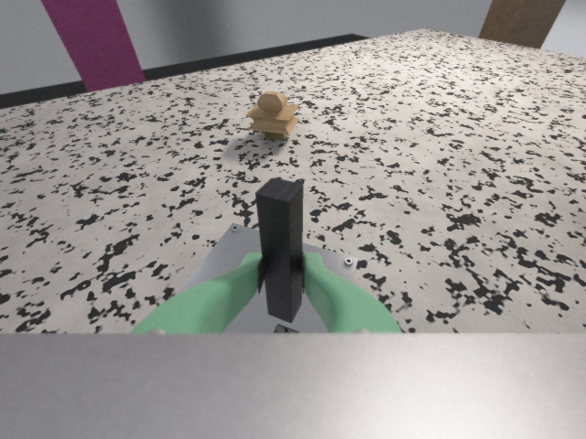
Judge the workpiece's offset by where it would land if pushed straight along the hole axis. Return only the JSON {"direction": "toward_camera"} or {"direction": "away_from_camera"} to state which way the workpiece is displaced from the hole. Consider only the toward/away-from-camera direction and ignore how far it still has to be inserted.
{"direction": "away_from_camera"}
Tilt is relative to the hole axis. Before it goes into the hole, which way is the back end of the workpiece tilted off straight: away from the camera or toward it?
The back end is tilted 8.0° away from the camera.
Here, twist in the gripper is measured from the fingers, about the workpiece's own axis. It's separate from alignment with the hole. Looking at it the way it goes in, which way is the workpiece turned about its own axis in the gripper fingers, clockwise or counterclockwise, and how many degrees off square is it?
23.4° clockwise
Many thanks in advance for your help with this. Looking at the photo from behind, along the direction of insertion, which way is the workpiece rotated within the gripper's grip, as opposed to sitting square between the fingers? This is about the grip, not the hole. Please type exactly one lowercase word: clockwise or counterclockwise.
clockwise
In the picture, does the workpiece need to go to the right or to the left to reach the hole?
It needs to go to the left.
